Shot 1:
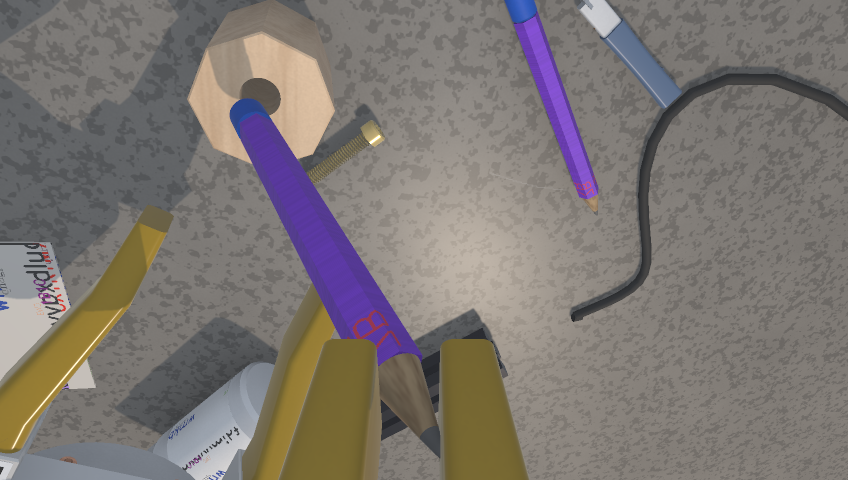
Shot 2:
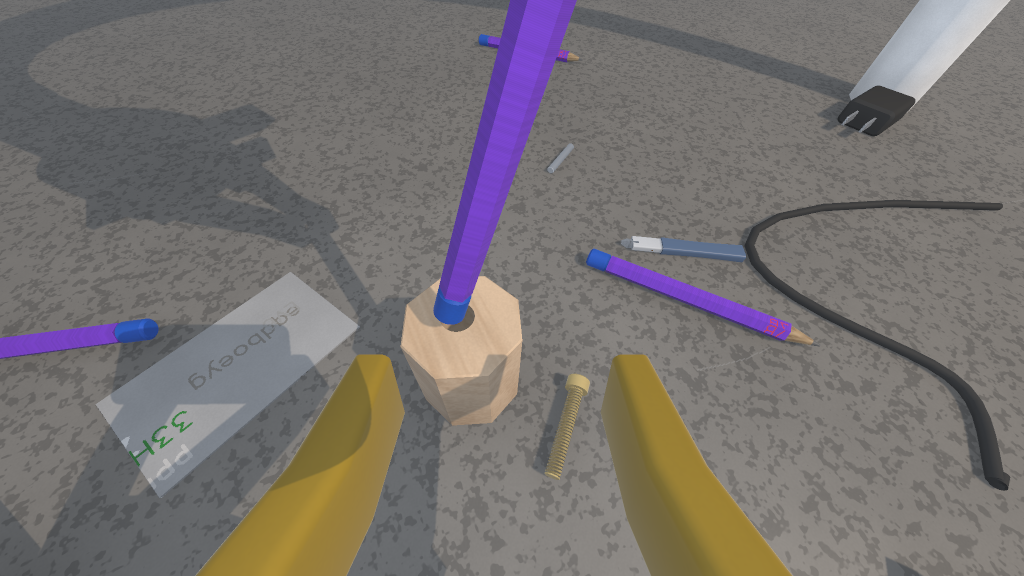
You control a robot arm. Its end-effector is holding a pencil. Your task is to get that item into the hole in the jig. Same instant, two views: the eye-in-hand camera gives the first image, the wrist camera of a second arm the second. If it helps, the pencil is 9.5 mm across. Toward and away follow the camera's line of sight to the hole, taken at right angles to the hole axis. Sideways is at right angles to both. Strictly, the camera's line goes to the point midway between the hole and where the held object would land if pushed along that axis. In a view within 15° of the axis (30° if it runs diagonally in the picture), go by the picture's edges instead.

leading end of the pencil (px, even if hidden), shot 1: x=247, y=113
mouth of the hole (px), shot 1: x=260, y=97
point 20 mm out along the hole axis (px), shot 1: x=254, y=124
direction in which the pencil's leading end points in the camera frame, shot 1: [-0.46, -0.56, 0.69]
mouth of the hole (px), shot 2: x=457, y=316
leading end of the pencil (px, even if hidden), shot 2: x=448, y=313
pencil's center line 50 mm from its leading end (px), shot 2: x=493, y=165
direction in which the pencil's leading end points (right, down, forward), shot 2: [-0.31, 0.66, 0.69]
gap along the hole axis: 7 mm
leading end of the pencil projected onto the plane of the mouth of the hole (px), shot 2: x=451, y=325
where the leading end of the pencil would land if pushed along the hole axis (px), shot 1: x=249, y=104
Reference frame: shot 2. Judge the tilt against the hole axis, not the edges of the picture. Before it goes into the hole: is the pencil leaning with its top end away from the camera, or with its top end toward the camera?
away
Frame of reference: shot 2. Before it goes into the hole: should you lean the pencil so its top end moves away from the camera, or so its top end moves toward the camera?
toward
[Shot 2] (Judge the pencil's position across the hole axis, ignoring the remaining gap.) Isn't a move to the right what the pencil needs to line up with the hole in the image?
Yes
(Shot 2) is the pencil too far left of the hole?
yes
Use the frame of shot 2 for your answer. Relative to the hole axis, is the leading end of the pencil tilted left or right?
left
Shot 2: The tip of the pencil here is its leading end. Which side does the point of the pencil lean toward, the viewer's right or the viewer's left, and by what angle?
The viewer's left, 18°
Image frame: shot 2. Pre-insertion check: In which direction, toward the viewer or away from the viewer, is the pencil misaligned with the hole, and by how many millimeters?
Toward the viewer, 3 mm
